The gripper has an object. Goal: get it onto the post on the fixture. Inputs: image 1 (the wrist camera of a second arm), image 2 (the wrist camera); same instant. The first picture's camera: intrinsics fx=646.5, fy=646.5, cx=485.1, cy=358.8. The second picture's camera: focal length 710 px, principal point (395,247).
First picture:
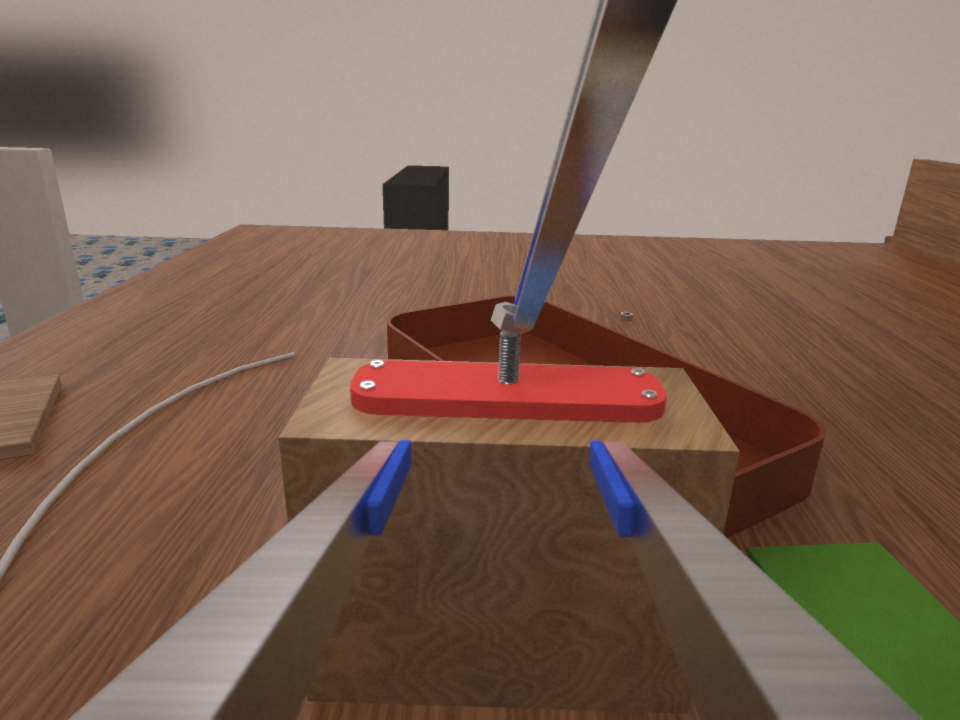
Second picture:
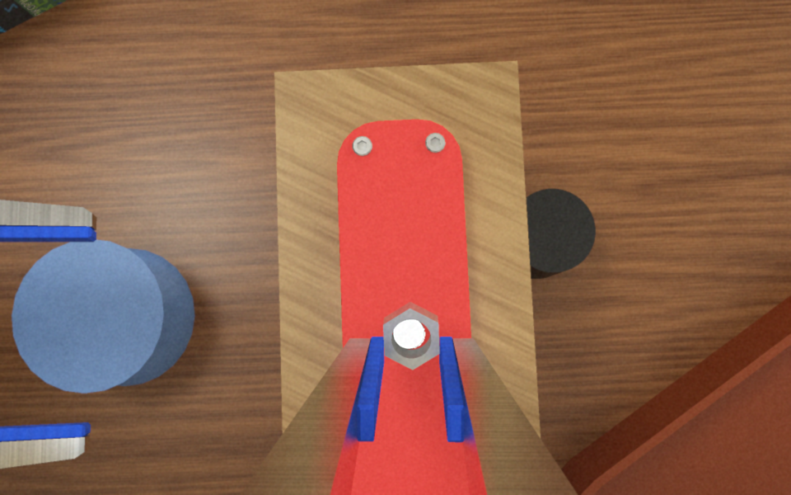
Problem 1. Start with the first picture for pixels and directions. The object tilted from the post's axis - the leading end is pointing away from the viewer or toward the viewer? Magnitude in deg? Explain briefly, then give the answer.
Leading end at (509,326)
10 mm back along its center line: (520,293)
If it were straight, that would be at (510,292)
The difference has a component of 0.1 px toward the viewer
At about 1.03 px/mm, that's 0.1 / 1.03 = 0.1 mm
Its back end leans asin(0.1 / 10) = 1° that way, so its leading end points away from the viewer
Answer: 1° away
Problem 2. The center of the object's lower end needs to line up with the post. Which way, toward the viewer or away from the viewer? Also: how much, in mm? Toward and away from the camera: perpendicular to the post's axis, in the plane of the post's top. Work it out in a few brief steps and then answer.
Leading end at (509,326), post at (510,332)
Gap along the axis ≈ 1.6 mm
Pushed straight on, it lands at (509,332)
Its miss has a component of 0.6 px away from the viewer
Scale that way ≈ 1.21 px/mm
Offset = 0.6 / 1.21 = 0.5 mm
Answer: 0.5 mm toward
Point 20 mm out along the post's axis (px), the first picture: (513,262)
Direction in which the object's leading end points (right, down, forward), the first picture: [-0.30, 0.88, 0.38]
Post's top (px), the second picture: (408,333)
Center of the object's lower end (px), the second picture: (411,331)
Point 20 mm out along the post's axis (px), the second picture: (408,334)
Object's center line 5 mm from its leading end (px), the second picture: (411,339)
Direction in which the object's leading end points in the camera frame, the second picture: [0.03, -0.17, 0.99]
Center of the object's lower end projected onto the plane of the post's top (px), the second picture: (411,331)
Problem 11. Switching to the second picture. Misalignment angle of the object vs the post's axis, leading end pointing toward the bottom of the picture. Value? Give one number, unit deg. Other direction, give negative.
-16
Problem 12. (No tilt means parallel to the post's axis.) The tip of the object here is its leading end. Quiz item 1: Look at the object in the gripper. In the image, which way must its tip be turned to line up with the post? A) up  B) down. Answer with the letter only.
B
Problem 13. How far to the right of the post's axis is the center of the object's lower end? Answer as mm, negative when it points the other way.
0.5
